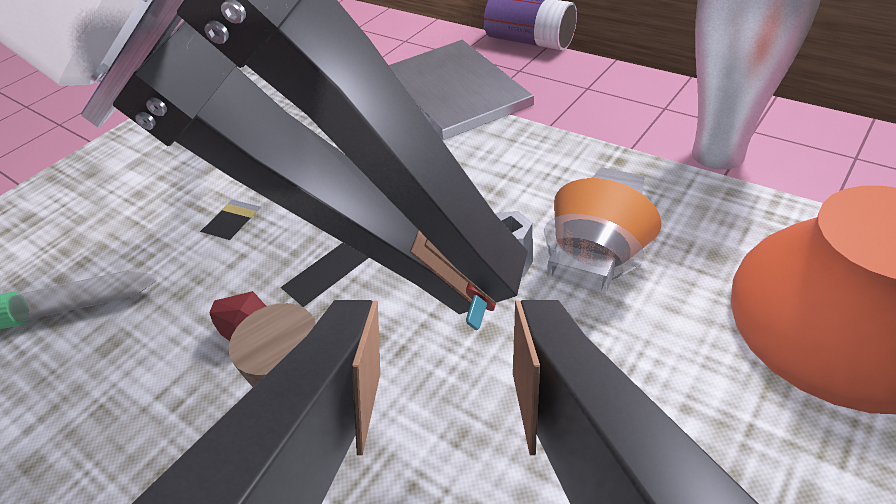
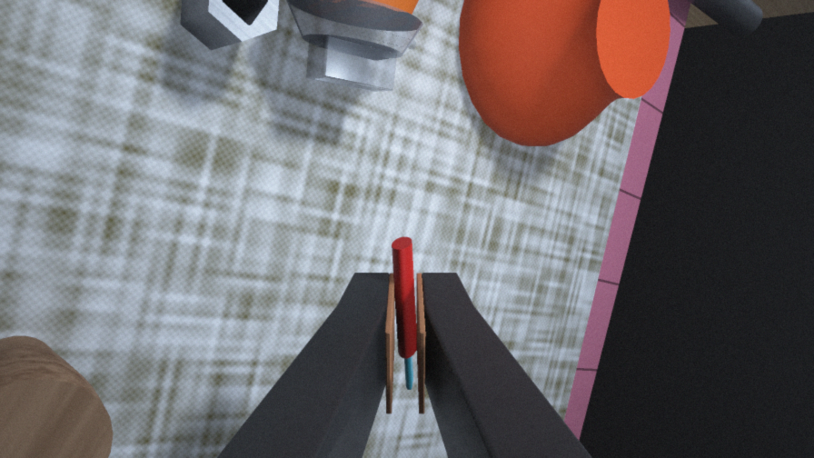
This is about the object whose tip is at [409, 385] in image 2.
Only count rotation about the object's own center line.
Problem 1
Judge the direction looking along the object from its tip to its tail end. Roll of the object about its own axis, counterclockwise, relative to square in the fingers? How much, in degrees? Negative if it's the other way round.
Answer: 6
